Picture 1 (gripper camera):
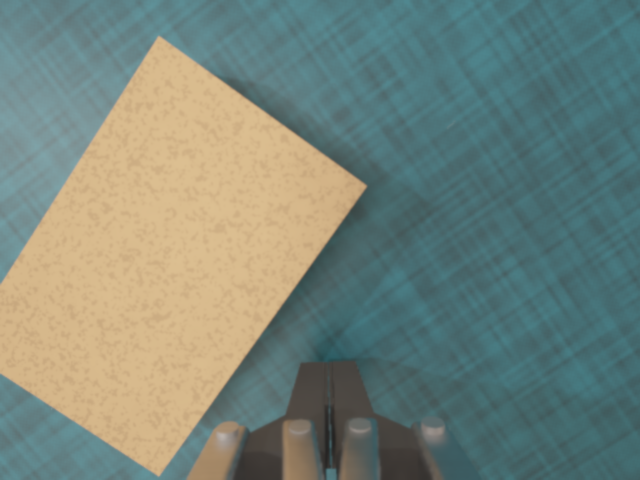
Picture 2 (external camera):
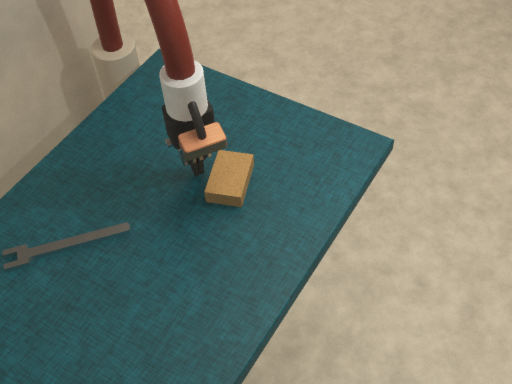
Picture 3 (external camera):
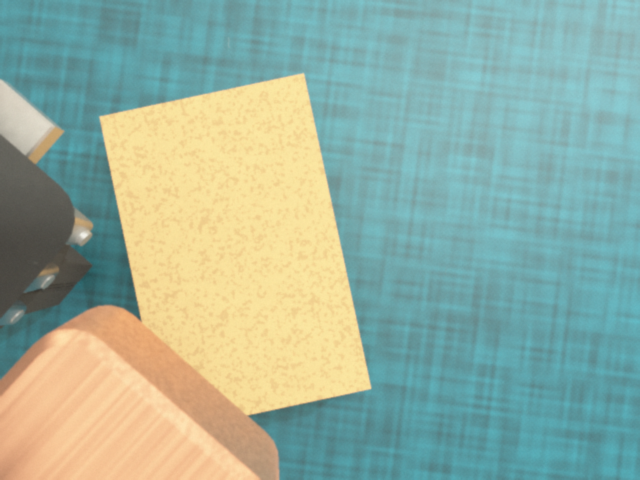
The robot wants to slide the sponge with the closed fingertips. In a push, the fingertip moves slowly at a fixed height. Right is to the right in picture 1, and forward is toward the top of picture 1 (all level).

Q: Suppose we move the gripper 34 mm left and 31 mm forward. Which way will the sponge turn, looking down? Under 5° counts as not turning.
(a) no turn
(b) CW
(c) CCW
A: a

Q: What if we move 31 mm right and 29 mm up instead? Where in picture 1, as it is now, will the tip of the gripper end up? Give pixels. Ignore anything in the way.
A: (461, 447)

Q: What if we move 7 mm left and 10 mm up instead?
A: (303, 404)
